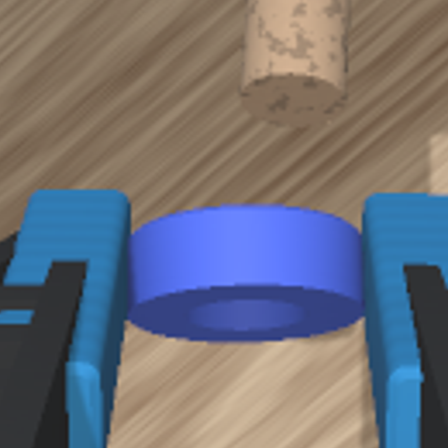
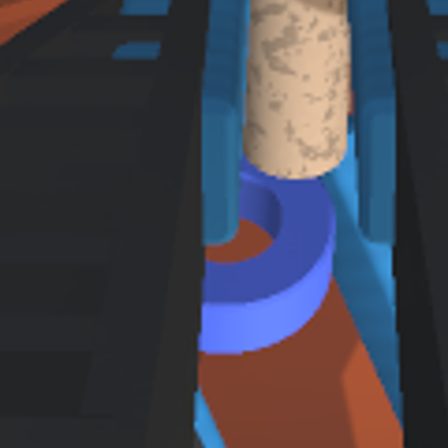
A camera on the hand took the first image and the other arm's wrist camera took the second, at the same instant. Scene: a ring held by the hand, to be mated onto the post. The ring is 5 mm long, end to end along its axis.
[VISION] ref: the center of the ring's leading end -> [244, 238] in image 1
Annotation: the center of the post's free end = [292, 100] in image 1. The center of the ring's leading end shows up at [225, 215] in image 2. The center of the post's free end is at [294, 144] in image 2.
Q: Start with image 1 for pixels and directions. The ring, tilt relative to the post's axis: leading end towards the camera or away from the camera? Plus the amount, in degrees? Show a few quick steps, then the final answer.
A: If it were straight, the ring would be seen about 64° from end-on
It's seen about 74° from end-on
Its back end leans 74 - 64 = 10° away from the camera, so its leading end points towards the camera
Answer: 10 degrees towards
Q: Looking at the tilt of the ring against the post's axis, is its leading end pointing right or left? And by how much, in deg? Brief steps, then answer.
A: Leading end at [244, 238]
10 mm back along its center line: [248, 395]
If it were straight, that would be at [234, 387]
The difference has a component of 13.8 px right
At about 16.45 px/mm, that's 13.8 / 16.45 = 0.8 mm
Its back end leans asin(0.8 / 10) = 5° that way, so its leading end points left
Answer: 5 degrees left
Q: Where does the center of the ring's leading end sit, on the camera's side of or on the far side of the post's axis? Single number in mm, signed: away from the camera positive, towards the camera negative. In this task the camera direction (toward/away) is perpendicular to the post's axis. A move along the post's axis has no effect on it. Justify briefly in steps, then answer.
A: Image 1: leading end at [244, 238], post at [292, 100]
Image 2: leading end at [225, 215], post at [294, 144]
Let g be the gap along the axis, d the offset away from image 1's camera, and s the offset to the right in image 1
s ≈ -2.5 mm
In image 1 it looks 8.8 mm out along the axis: 0.86 g + 0.5 d + 0.01 s = 8.8
In image 2 it looks 4.8 mm out along the axis: 0.76 g - 0.51 d - 0.4 s = 4.8
Solving: g = 7.8 mm, d = 4.2 mm
Answer: 4.2
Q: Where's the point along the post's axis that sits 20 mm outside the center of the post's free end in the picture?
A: [276, 399]
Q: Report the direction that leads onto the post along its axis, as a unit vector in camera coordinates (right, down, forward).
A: [0.05, -0.88, 0.47]
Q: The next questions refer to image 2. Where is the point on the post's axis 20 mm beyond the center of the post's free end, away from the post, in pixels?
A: [290, 367]
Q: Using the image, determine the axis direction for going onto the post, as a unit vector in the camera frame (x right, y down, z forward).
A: [0.02, -0.85, -0.53]
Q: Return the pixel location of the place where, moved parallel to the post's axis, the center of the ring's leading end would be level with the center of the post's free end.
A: [225, 124]
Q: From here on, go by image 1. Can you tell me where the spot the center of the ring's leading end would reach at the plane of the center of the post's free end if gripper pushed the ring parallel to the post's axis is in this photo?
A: [251, 130]
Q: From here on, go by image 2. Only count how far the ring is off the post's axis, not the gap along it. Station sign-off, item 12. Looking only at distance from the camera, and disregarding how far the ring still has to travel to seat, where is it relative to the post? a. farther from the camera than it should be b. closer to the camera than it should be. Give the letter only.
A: a
